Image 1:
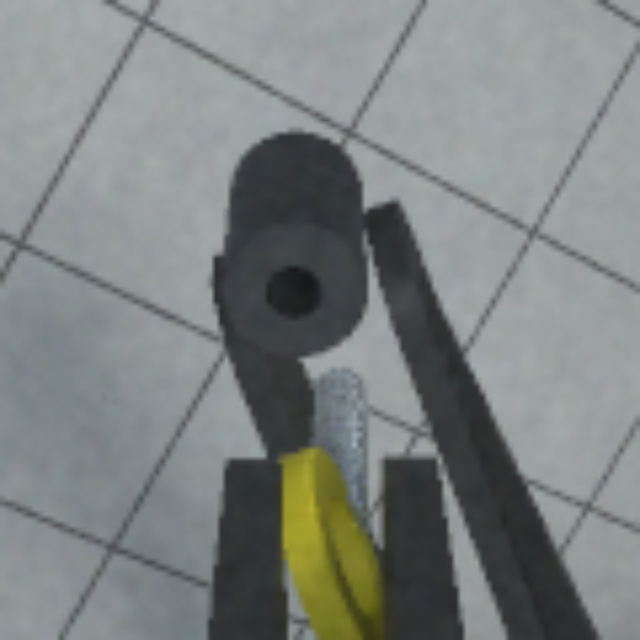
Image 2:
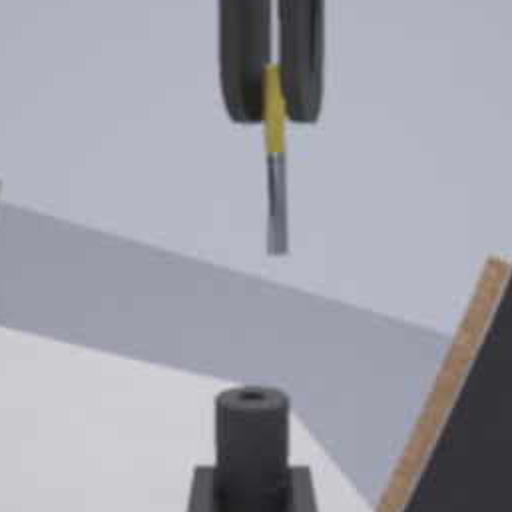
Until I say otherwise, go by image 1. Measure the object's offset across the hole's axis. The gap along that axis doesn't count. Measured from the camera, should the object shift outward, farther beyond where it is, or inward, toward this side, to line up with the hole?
Outward
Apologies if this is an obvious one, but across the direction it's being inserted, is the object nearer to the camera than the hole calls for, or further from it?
nearer
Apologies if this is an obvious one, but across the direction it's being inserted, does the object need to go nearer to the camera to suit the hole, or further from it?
further
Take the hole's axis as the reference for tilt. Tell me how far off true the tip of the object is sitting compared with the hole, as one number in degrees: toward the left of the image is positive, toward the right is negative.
-2°
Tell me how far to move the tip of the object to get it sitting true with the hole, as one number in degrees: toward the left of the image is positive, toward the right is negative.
2°
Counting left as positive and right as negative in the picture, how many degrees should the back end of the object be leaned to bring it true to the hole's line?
-2°
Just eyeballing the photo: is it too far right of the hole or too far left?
It's too far right.
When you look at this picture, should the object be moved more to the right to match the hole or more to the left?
left
